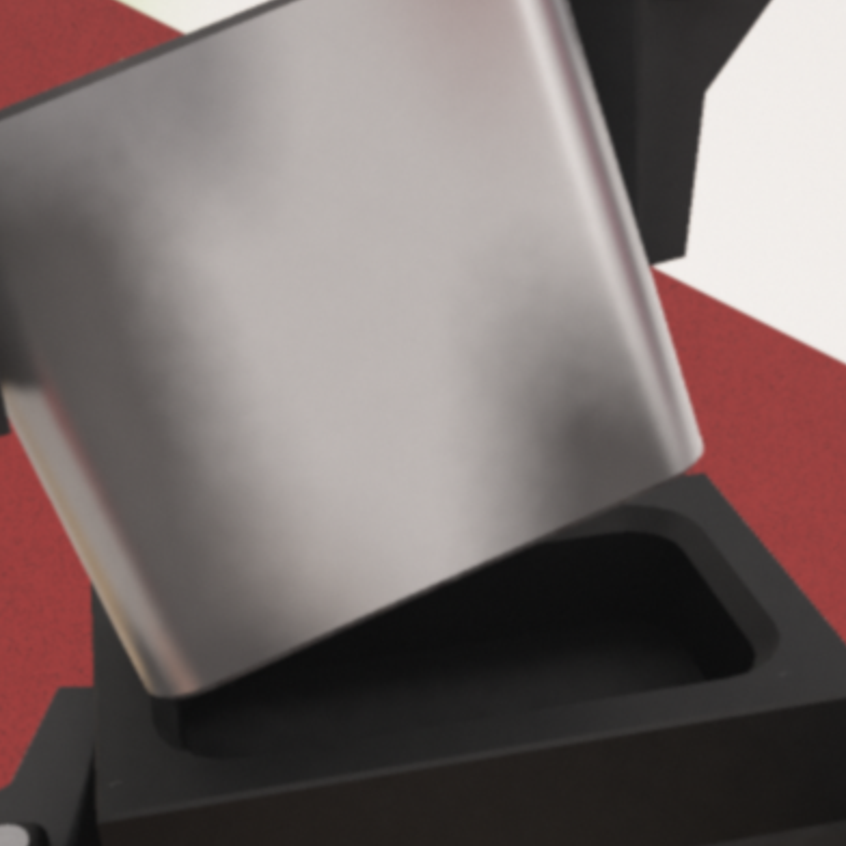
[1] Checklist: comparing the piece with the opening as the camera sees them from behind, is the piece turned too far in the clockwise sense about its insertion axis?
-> No
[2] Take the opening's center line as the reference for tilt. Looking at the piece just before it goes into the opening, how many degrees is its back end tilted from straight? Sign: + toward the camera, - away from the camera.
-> -7.7°
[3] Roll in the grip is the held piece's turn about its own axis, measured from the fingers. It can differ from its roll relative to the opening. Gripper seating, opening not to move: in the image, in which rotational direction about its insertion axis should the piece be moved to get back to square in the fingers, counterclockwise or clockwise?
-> Counterclockwise
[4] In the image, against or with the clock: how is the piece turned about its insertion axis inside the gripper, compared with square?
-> with the clock
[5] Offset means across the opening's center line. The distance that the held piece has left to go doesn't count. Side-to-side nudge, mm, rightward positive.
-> 3.6 mm
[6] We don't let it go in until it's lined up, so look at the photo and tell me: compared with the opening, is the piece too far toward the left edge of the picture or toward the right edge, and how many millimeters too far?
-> Toward the left edge, 3.6 mm
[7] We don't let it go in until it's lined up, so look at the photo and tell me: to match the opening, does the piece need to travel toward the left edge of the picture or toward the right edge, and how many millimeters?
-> Toward the right edge, 3.6 mm
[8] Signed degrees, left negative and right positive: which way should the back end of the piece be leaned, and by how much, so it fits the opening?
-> +16.8°
